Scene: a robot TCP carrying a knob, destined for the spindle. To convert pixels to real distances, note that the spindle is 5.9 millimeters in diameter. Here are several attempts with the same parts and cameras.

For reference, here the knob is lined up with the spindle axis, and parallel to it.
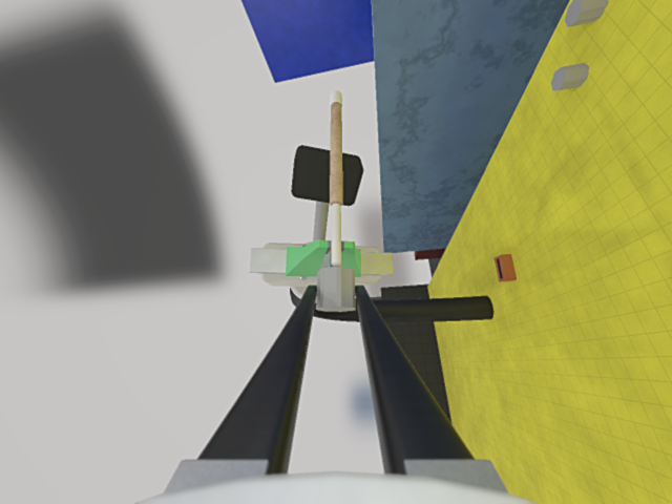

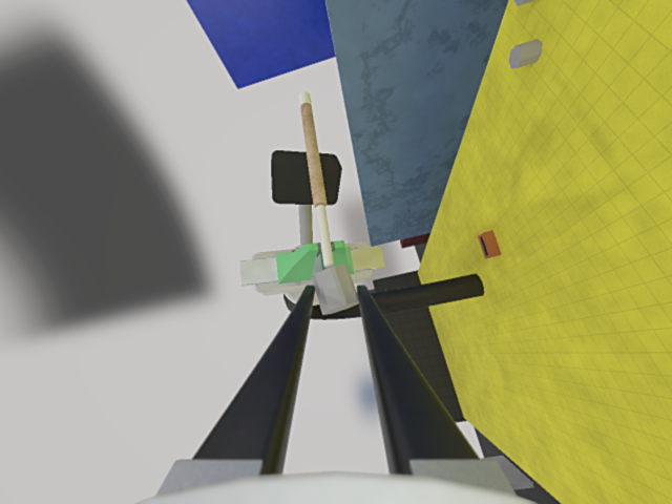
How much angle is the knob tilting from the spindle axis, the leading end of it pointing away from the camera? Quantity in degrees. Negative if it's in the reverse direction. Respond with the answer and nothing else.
-1
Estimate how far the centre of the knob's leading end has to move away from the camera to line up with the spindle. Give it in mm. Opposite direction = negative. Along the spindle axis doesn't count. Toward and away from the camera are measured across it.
0.0
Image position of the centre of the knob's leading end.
[330, 272]

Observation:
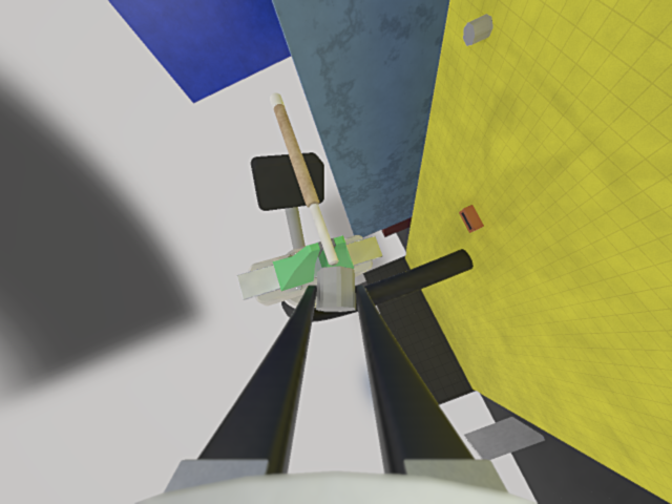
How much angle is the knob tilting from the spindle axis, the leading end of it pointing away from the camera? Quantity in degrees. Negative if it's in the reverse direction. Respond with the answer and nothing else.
2
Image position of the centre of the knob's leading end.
[336, 271]

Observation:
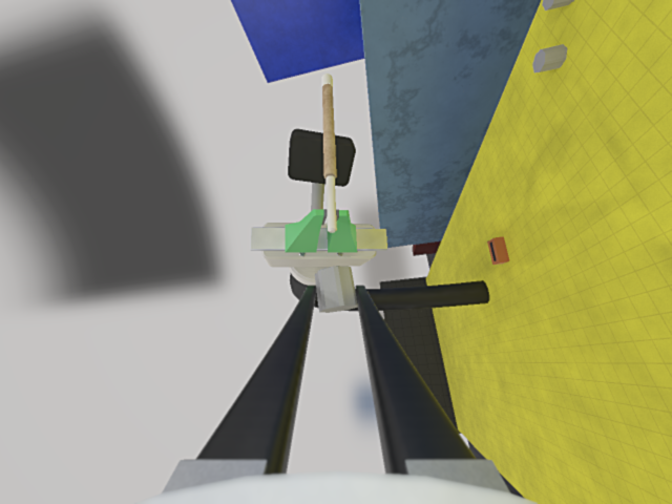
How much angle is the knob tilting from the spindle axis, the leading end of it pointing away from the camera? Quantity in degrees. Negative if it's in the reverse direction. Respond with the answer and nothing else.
0
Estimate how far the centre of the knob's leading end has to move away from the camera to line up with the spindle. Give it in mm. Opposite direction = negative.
3.4
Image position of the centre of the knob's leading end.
[333, 271]

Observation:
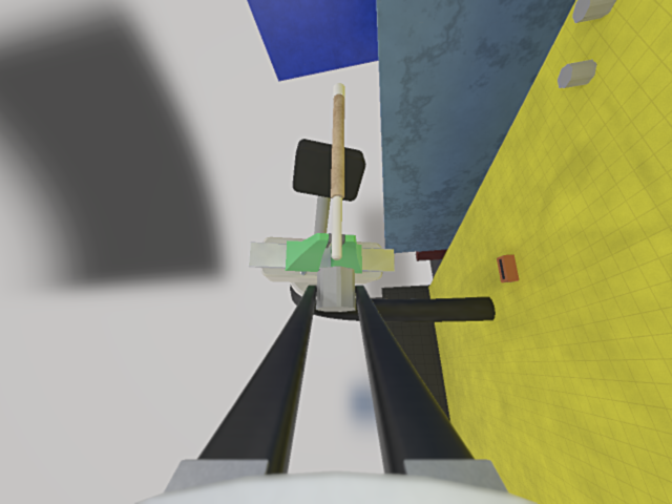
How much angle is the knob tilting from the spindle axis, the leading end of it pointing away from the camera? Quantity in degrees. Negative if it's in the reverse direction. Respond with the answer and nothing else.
0
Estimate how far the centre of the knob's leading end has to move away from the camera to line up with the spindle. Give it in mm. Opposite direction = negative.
-4.0
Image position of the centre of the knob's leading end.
[336, 271]

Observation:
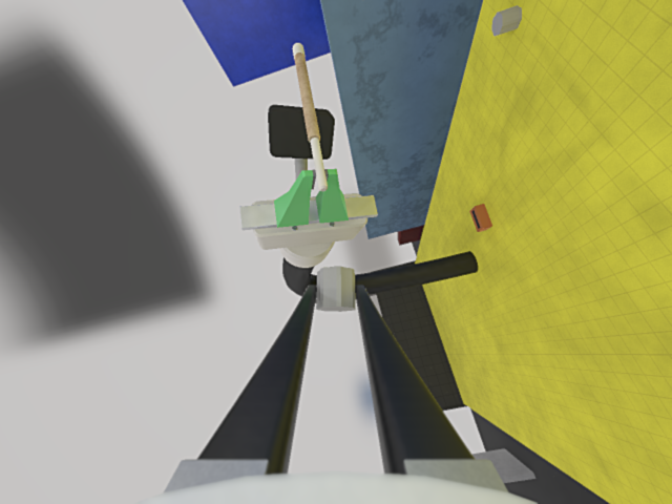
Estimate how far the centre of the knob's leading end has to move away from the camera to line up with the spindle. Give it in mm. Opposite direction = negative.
-4.4
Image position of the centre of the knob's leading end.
[336, 271]

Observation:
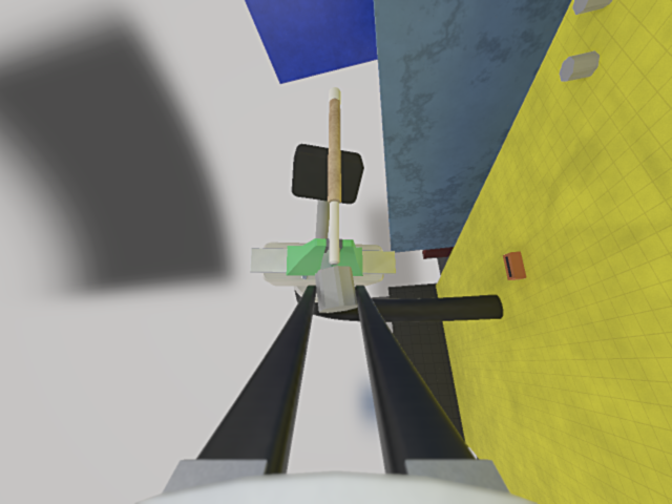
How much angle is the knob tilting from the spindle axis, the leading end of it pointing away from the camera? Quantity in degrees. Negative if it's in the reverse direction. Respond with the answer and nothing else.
0
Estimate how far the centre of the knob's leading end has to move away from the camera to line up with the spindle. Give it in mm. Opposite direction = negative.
-2.6
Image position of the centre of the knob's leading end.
[333, 271]

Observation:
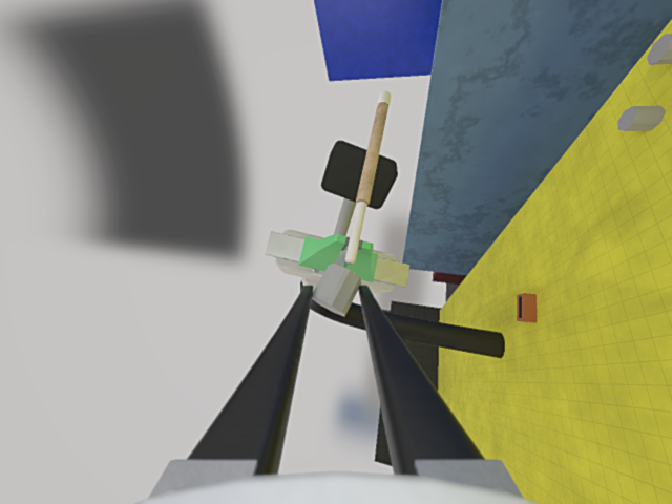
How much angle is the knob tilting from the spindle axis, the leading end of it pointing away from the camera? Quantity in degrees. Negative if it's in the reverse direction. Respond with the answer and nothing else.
0
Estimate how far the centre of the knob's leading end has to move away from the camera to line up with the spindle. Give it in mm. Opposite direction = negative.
-3.7
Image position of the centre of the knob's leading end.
[345, 273]
